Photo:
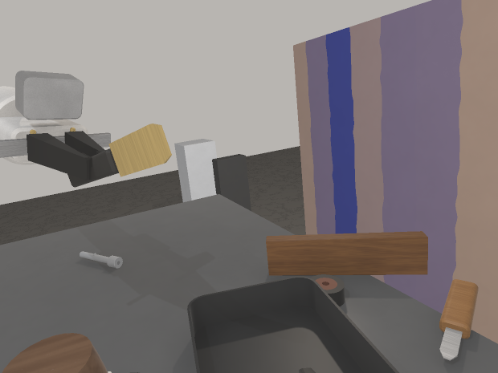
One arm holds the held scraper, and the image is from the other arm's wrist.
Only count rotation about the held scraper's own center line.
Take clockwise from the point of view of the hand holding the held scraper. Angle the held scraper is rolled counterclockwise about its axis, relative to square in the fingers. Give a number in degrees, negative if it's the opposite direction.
-8.3
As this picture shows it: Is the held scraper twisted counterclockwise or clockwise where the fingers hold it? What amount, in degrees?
8.3° counterclockwise
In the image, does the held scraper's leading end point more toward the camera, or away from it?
toward
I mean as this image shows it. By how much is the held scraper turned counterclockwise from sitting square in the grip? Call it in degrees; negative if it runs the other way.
8.3
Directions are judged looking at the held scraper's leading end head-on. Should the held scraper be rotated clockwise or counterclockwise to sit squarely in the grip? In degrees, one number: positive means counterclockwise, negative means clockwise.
-8.3
